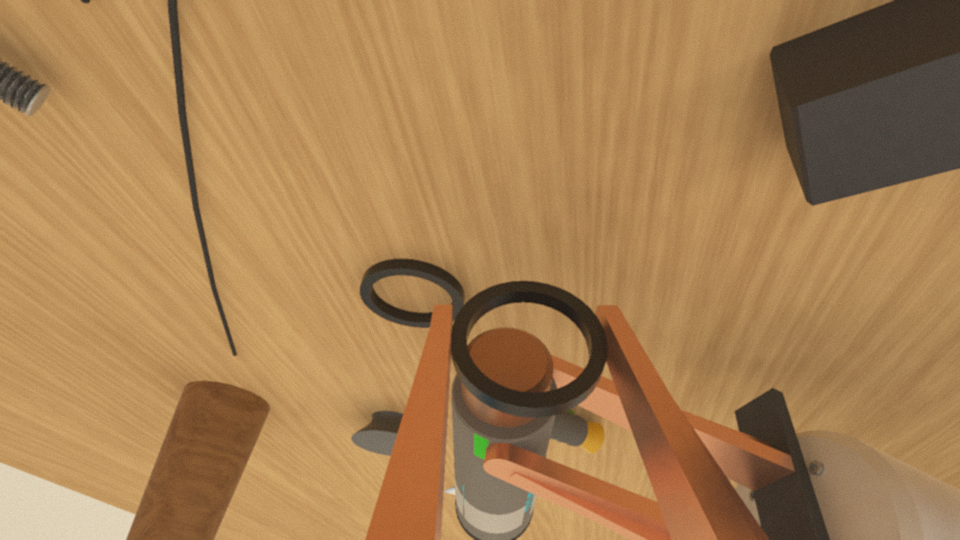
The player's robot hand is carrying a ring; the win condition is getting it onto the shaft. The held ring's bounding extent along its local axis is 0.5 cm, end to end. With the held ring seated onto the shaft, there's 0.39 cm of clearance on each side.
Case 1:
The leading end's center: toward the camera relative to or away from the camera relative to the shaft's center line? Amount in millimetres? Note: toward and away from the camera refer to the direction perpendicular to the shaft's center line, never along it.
Away, 3.9 mm

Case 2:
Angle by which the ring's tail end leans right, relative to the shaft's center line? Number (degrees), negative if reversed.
0

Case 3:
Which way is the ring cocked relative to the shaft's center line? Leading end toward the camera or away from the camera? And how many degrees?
0 degrees

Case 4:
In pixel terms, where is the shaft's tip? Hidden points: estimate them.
(507, 359)

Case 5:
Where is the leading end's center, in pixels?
(527, 348)

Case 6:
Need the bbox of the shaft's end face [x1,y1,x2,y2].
[469, 328, 546, 393]

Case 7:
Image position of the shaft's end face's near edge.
(503, 393)

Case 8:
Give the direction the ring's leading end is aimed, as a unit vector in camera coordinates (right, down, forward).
[-0.02, 0.70, 0.72]

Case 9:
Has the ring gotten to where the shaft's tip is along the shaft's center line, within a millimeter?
Yes

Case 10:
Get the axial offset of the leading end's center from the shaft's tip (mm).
0.4 mm

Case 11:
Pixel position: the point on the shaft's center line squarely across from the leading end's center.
(507, 358)

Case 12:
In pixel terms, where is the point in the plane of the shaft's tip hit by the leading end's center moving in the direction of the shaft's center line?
(527, 349)
